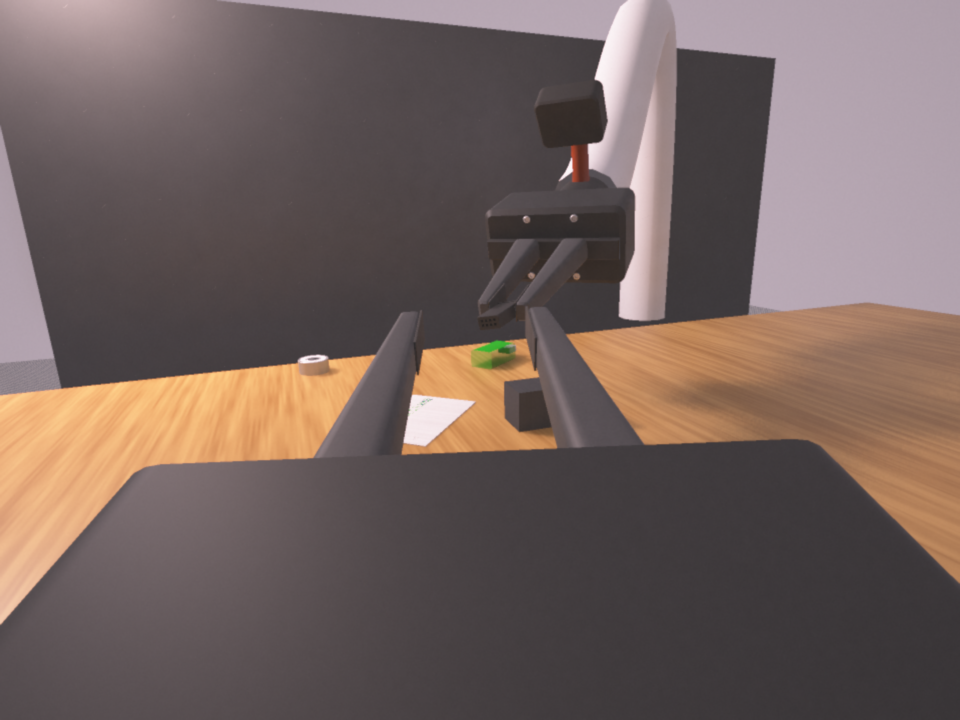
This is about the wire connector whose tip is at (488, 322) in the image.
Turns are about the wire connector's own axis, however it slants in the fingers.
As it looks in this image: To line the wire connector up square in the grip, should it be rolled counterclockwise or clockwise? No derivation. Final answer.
Clockwise
